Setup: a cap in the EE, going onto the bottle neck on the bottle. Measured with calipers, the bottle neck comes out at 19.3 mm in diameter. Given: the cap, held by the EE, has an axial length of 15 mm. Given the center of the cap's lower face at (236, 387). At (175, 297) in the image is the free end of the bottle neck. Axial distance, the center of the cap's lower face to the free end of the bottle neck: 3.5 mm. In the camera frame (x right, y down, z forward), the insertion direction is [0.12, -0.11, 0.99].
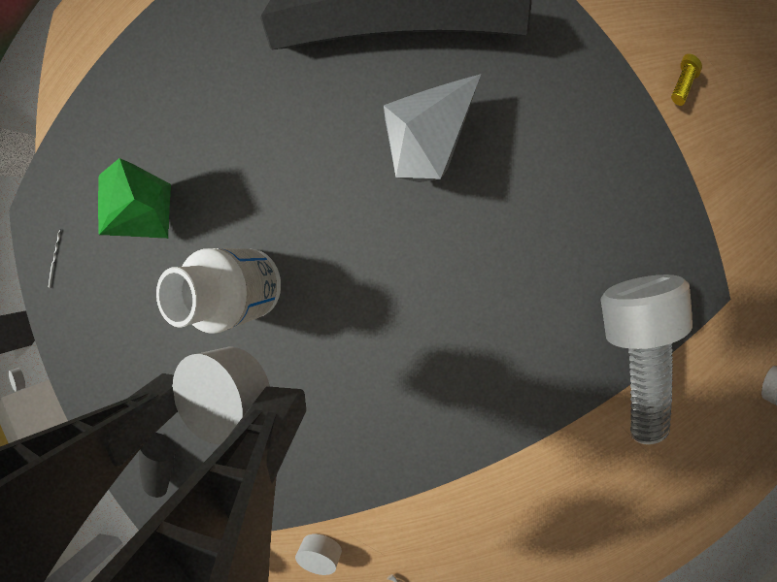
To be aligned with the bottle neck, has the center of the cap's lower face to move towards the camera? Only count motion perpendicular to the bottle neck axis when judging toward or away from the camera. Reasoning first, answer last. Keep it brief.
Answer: Leading end at (236, 387), bottle neck at (175, 297)
Gap along the axis ≈ 3.5 mm
Pushed straight on, it lands at (242, 383)
Its miss has a component of 32.1 px towards the camera
Scale that way ≈ 2.33 px/mm
Offset = 32.1 / 2.33 = 13.8 mm
Answer: No
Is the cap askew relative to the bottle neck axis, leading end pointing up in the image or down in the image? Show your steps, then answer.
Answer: Leading end at (236, 387)
10 mm back along its center line: (215, 395)
If it were straight, that would be at (217, 400)
The difference has a component of 4.9 px up in the image
At about 3.73 px/mm, that's 4.9 / 3.73 = 1.3 mm
Its back end leans asin(1.3 / 10) = 7° that way, so its leading end points down in the image
Answer: Down
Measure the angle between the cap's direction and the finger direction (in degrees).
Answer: 14
